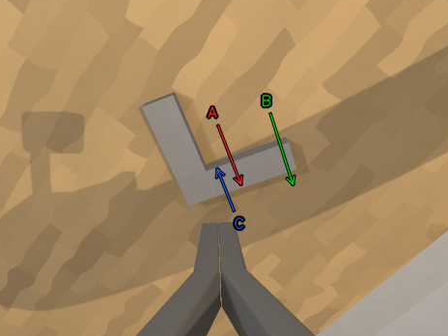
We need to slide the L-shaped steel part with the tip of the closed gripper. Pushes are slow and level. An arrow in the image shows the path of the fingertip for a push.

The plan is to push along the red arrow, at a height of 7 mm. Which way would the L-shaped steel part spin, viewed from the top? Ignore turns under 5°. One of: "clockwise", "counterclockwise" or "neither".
clockwise
